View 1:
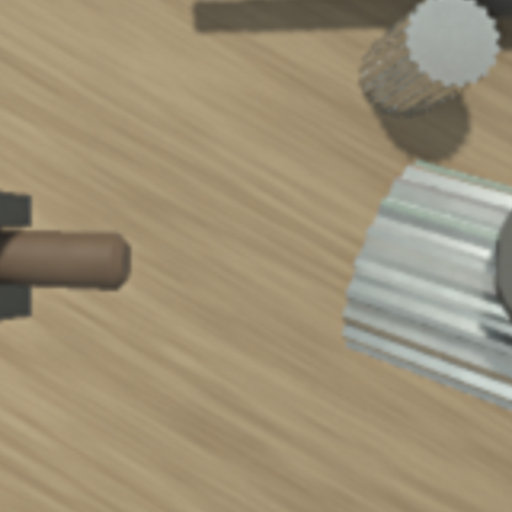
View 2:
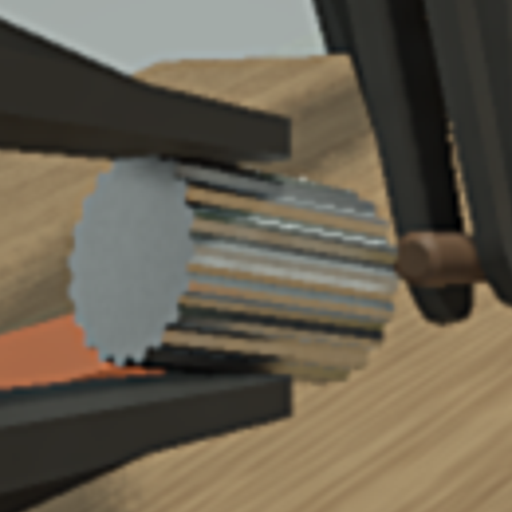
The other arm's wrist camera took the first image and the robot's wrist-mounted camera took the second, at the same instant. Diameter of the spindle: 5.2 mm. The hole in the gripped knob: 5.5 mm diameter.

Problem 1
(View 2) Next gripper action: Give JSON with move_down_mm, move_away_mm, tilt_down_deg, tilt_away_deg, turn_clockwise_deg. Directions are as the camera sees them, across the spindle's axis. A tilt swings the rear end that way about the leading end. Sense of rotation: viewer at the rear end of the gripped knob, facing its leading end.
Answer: {"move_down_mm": -2.4, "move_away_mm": 1.9, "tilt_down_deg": 7, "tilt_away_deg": -20, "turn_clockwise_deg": 0}

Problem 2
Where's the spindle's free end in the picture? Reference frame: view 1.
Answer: (126, 262)

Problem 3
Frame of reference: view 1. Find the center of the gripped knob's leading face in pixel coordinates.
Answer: (385, 256)

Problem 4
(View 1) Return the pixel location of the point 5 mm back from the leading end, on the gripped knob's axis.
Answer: (445, 276)

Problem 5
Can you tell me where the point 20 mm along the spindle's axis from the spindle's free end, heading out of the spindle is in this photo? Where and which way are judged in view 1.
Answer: (367, 271)

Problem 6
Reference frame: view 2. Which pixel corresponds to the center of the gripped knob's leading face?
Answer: (328, 286)

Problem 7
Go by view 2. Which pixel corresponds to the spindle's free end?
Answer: (412, 259)

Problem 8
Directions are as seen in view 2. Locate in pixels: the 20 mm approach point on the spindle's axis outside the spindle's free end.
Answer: (314, 258)

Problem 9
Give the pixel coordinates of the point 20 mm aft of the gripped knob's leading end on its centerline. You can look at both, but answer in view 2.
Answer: (131, 256)

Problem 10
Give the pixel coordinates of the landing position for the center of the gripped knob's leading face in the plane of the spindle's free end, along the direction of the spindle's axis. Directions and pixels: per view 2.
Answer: (431, 283)

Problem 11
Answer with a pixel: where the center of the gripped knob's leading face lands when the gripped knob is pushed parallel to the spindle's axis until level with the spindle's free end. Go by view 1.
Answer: (134, 247)

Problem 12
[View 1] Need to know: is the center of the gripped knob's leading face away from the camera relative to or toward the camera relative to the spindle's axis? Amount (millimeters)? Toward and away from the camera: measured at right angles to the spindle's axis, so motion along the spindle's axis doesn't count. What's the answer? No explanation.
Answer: away, 2.7 mm

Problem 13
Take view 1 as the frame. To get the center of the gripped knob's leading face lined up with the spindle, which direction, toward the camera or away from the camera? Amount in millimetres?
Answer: toward, 2.7 mm

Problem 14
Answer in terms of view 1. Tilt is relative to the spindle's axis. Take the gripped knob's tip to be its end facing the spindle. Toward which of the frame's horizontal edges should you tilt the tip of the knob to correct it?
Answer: Toward the bottom edge

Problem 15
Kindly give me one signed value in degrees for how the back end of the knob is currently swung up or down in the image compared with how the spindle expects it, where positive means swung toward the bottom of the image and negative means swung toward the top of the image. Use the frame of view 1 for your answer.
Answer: +17°
